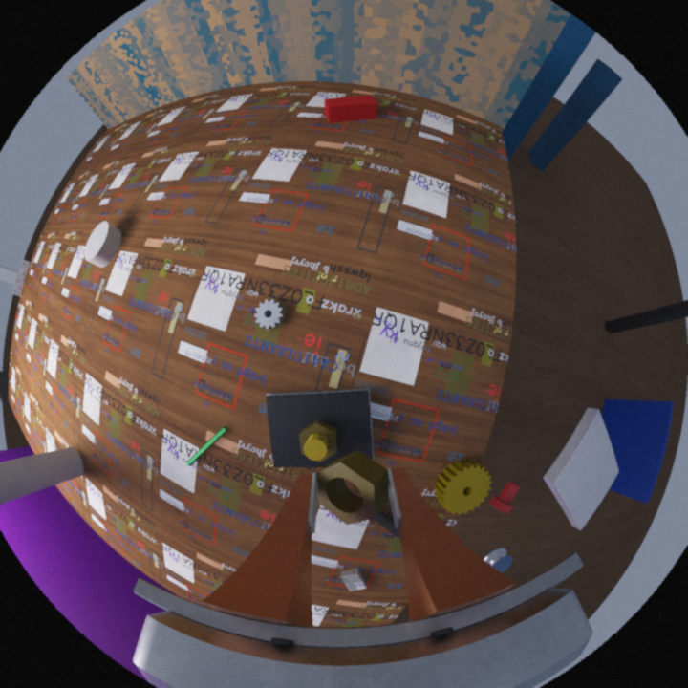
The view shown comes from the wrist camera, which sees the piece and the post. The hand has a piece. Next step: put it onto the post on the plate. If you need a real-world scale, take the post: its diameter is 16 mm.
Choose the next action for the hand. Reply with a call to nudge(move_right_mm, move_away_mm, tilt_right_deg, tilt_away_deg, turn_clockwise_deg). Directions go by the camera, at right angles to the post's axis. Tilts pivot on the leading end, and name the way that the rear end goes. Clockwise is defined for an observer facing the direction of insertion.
nudge(-24.9, 8.1, 30, -9, 0)

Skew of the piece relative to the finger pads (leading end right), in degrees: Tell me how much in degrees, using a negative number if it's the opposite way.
31.1

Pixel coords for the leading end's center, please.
[360, 481]

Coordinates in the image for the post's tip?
[315, 449]

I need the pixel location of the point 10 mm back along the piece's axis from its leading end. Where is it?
[348, 491]

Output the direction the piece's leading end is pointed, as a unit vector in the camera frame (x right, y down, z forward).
[0.51, 0.03, 0.86]

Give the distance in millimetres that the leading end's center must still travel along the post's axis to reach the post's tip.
56.3 mm

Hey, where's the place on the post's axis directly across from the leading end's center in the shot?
[300, 488]

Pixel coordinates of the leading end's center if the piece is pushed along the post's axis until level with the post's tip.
[355, 443]
